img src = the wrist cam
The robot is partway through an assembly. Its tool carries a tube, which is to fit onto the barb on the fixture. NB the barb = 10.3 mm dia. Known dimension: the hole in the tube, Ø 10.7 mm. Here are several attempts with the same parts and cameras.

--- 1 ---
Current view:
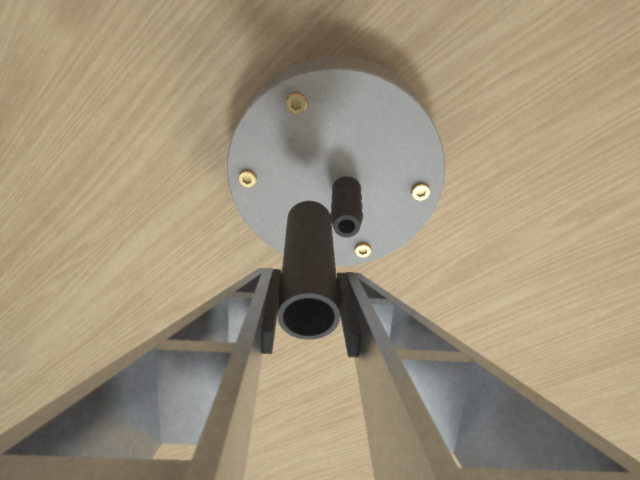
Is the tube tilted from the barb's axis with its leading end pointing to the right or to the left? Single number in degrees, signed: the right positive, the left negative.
-4
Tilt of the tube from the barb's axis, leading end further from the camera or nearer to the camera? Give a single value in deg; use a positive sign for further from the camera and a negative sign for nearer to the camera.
3
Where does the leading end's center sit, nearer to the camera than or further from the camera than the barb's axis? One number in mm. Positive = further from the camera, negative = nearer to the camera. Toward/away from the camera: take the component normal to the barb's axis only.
-2
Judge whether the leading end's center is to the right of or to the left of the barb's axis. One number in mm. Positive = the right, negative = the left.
-11

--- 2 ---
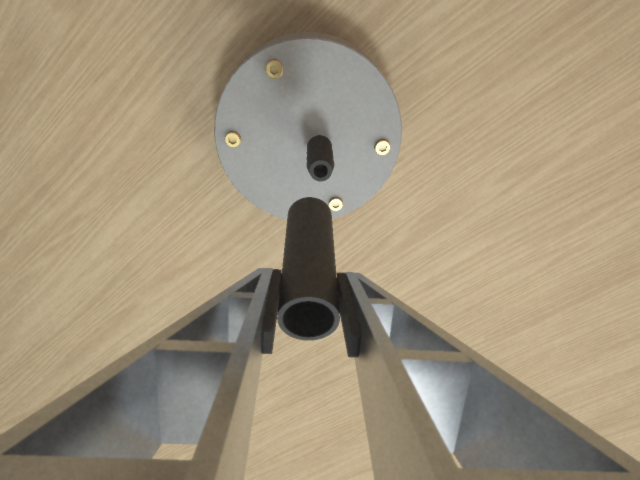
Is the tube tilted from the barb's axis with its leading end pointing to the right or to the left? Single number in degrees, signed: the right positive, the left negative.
0
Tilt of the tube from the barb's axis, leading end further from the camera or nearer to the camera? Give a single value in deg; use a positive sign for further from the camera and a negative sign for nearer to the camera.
-2
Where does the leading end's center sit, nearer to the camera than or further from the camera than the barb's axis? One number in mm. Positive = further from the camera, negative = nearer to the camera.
1
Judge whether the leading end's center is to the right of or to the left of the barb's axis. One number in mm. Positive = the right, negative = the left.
-4

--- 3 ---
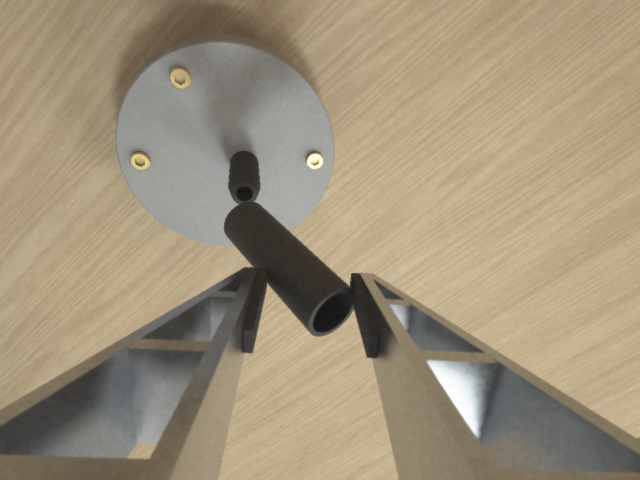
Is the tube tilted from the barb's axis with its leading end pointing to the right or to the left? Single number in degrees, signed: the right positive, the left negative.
-27
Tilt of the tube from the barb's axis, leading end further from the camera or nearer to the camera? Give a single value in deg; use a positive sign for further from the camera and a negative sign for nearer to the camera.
-1
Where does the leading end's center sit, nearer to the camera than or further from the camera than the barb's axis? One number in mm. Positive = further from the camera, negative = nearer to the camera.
2
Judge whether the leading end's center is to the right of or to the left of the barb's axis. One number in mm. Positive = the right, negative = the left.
0

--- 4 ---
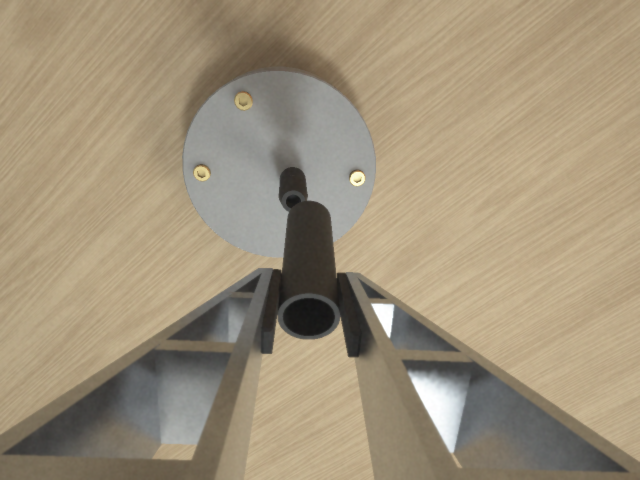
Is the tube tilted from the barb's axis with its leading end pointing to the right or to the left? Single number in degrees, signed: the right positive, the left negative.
3
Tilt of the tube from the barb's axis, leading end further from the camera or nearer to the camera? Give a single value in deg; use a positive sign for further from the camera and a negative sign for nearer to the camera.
-5
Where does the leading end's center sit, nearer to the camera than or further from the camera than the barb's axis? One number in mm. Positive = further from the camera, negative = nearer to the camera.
-1
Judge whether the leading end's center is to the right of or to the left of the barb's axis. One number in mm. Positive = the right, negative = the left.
5

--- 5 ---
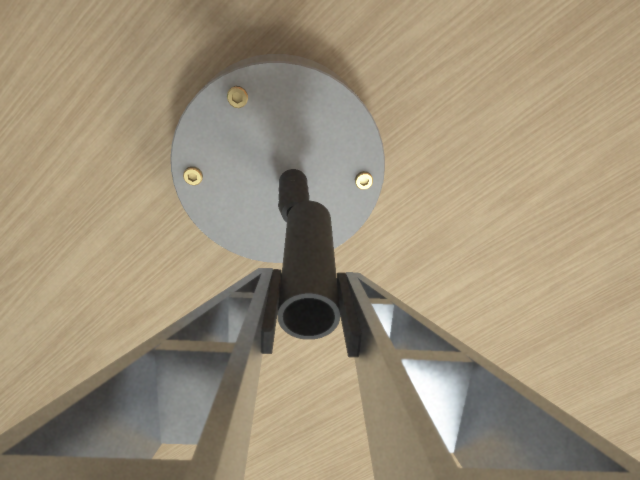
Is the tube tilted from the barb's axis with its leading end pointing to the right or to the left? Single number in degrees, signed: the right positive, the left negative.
3
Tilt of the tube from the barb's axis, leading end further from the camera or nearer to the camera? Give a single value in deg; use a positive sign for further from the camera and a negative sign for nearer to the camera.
0
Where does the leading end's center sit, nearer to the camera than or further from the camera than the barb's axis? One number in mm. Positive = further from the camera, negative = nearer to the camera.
0
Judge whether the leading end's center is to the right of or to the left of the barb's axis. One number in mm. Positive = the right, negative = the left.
4

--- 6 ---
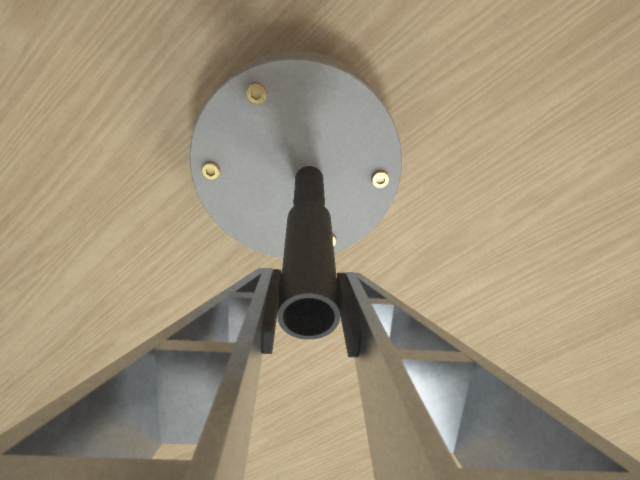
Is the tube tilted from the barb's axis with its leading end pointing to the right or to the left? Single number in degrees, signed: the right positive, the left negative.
0
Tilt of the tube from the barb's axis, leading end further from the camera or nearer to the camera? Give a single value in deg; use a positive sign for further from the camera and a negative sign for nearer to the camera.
0
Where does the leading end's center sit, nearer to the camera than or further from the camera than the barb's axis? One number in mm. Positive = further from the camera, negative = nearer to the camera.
0
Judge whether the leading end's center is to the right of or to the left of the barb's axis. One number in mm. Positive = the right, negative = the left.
0

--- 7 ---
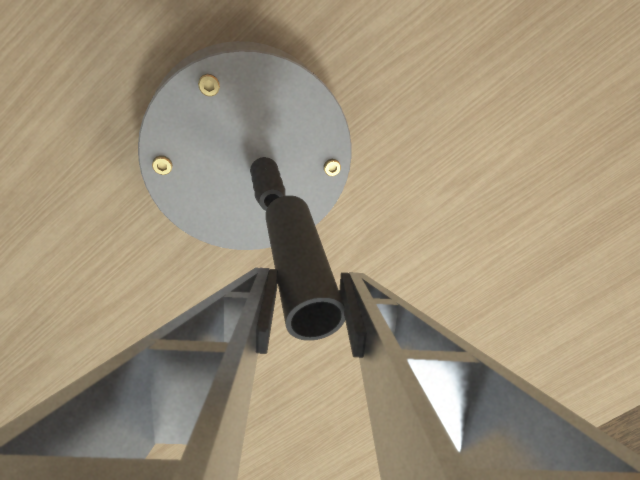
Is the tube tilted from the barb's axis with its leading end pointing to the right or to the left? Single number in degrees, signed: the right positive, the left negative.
1
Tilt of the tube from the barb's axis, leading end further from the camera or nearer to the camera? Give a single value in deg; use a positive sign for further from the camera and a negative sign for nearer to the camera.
-2
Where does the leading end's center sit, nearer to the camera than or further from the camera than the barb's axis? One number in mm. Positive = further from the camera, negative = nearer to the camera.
-1
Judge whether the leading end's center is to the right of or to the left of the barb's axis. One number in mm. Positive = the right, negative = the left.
3

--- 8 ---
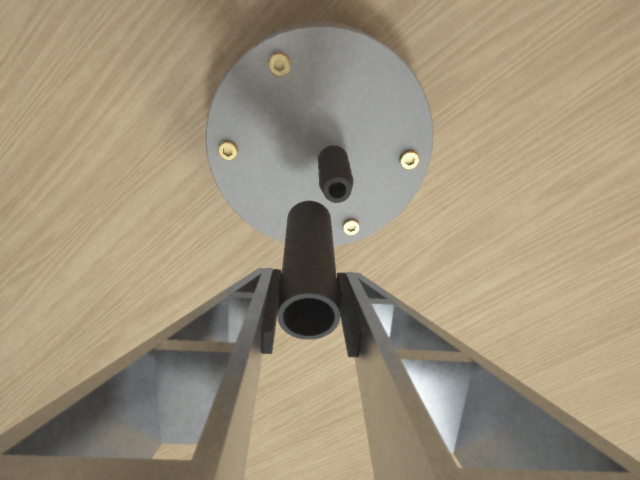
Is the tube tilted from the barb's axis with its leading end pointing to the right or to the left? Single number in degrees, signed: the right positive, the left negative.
0
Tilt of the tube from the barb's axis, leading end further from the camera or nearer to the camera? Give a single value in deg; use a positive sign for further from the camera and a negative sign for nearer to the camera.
0
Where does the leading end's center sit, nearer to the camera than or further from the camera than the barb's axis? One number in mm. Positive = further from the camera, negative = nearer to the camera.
8
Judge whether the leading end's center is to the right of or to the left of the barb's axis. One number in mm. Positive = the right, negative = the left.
-9
